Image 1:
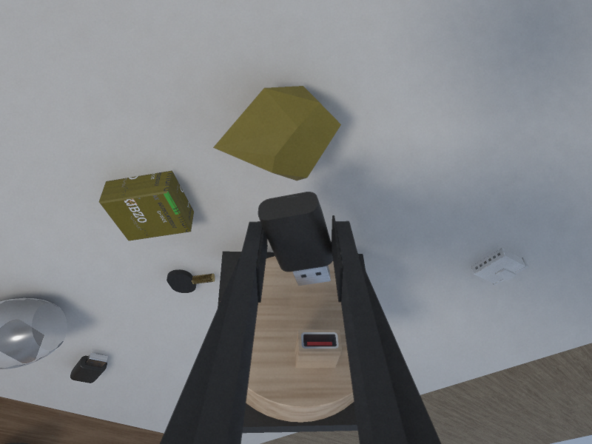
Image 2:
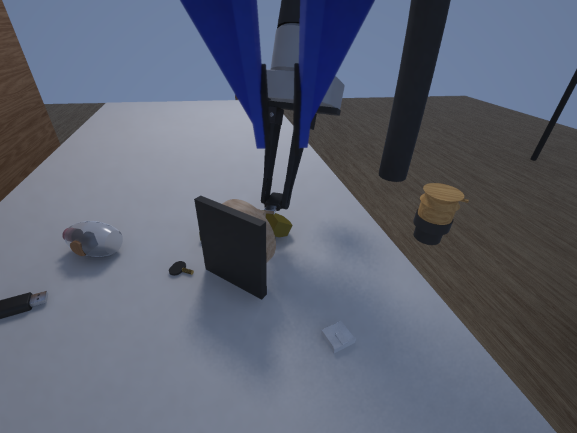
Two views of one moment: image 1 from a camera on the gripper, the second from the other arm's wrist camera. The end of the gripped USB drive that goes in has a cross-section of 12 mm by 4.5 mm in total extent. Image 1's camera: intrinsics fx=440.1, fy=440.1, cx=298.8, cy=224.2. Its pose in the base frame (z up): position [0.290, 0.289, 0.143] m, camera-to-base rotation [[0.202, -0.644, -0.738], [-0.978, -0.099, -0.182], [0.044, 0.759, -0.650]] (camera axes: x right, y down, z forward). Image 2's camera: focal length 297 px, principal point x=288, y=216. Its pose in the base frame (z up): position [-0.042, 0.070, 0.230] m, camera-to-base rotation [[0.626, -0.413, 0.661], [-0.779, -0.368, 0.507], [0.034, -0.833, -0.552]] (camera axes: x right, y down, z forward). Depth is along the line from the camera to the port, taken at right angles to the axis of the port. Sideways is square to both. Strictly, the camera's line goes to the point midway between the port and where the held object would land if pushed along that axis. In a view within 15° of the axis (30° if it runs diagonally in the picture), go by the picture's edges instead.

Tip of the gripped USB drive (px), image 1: x=314, y=278
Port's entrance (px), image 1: x=319, y=340
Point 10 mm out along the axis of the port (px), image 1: x=323, y=328
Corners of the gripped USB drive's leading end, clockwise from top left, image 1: x=297, y=276, x=330, y=271, x=330, y=281, x=298, y=286
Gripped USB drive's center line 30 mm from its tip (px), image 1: x=294, y=224
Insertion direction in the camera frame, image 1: [-0.09, 0.65, 0.75]
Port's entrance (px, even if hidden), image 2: x=258, y=212
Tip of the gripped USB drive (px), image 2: x=269, y=212
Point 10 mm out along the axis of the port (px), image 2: x=264, y=208
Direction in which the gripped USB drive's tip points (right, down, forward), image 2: [-0.24, 0.50, -0.83]
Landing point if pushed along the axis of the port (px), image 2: x=256, y=222
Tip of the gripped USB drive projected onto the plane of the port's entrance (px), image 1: x=307, y=311
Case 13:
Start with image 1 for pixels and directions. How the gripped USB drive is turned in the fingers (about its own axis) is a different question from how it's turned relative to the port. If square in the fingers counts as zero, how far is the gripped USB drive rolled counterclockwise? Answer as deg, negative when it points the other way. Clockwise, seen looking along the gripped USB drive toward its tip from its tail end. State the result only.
+1
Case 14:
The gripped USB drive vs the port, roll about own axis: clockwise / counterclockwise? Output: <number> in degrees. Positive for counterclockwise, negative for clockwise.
-2
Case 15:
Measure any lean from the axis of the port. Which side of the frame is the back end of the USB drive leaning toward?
Left
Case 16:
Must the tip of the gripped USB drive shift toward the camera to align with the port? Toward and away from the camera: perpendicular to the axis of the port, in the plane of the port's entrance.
Yes
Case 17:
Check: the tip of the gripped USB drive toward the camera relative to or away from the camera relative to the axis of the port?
Away
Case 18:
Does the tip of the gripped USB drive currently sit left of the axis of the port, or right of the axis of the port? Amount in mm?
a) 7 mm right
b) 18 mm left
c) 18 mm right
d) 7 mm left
d
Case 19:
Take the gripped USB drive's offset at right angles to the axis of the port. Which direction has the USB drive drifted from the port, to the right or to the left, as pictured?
It has drifted to the left.
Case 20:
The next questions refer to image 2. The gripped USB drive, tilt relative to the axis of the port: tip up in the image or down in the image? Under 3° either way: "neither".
Down
